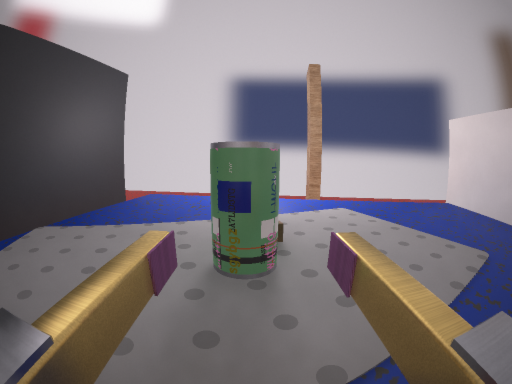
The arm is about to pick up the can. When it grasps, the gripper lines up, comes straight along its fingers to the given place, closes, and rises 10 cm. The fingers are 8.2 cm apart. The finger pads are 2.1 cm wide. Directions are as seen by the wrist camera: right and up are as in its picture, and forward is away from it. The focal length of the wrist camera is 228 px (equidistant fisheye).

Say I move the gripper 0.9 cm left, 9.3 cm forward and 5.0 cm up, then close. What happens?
It's held firmly, and lifts cleanly.
